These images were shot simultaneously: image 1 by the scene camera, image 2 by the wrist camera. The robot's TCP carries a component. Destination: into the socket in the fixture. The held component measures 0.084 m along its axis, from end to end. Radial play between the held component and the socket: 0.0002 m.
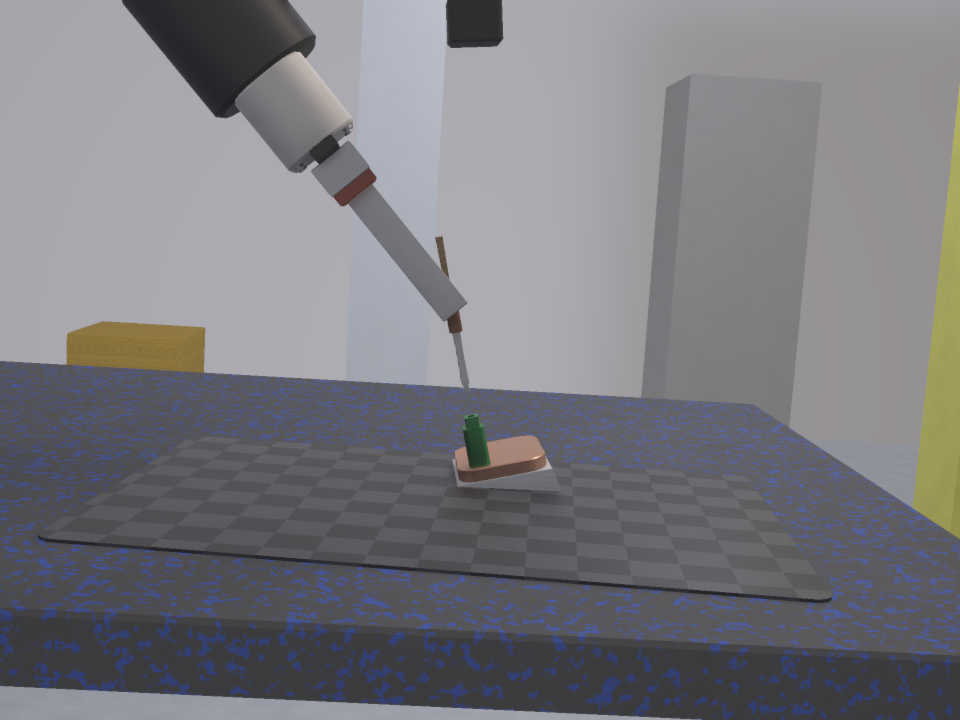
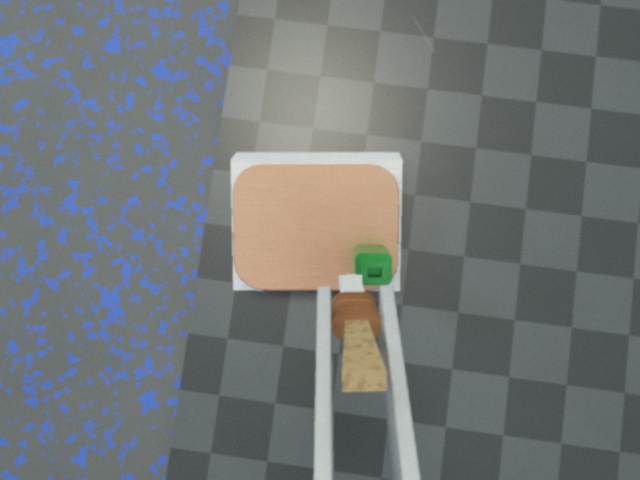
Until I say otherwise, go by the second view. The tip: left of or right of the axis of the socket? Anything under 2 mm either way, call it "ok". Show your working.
Tip at (350, 278), socket at (374, 272)
Gap along the axis ≈ 11.9 mm
Pushed straight in, it lands at (349, 271)
Its miss has a component of 25.7 px left
Scale that way ≈ 3.03 px/mm
Offset = 25.7 / 3.03 = 8.5 mm
Answer: left
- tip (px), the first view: (466, 391)
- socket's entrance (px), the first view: (471, 416)
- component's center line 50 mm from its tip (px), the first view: (450, 300)
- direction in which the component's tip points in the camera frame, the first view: [0.17, 0.97, 0.14]
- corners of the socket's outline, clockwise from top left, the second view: (367, 267), (382, 267), (382, 277), (367, 277)
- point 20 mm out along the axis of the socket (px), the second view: (379, 285)
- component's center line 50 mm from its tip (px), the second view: (356, 323)
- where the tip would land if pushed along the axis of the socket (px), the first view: (470, 413)
